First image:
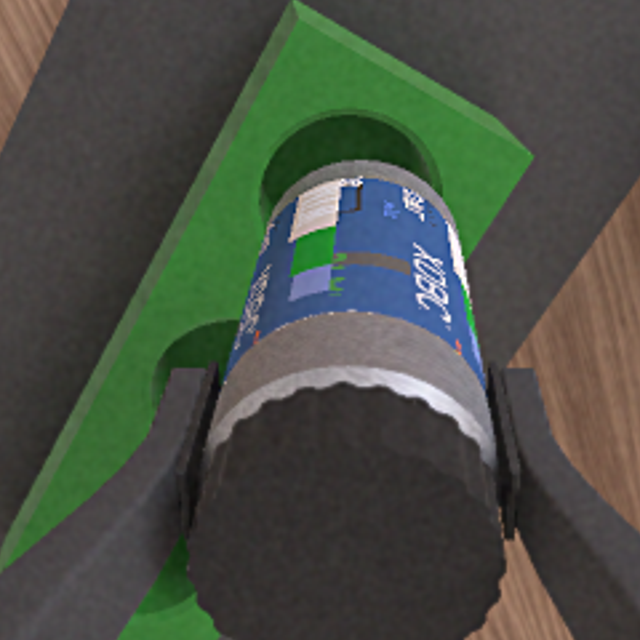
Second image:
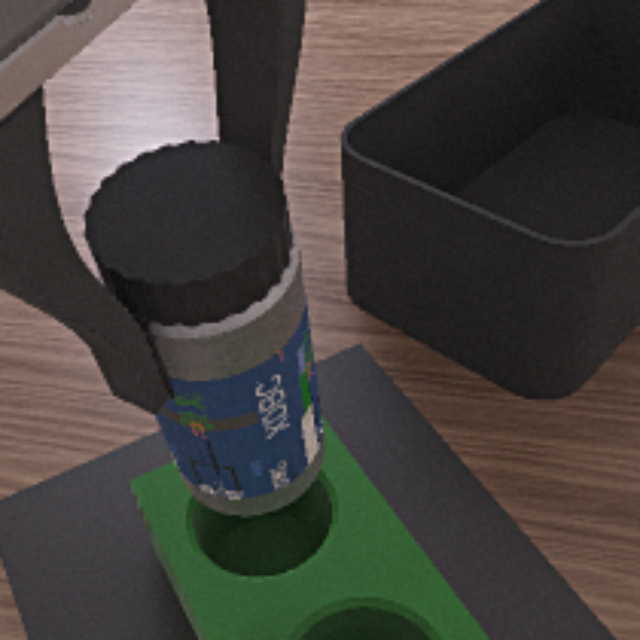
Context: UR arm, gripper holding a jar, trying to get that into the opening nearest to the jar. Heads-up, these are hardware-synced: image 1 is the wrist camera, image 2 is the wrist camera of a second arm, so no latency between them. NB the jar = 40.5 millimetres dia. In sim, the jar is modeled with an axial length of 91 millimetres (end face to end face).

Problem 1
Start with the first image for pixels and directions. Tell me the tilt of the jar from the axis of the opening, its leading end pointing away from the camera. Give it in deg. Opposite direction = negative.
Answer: -1
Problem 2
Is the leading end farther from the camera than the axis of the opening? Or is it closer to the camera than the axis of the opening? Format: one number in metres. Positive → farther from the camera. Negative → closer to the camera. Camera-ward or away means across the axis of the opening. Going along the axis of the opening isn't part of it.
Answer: 0.0001
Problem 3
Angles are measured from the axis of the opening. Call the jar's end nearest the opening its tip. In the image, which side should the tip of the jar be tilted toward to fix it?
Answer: Left
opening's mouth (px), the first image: (348, 203)
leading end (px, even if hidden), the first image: (362, 248)
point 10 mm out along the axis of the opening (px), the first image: (352, 218)
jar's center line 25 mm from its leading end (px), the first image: (359, 306)
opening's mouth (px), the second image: (262, 511)
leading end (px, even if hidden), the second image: (252, 452)
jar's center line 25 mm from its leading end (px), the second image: (238, 402)
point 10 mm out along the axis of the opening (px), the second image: (258, 491)
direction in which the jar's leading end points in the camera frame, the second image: [0.07, 0.58, 0.81]
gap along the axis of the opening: 0.0284 m
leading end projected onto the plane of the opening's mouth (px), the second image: (262, 510)
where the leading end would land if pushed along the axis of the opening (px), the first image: (348, 204)
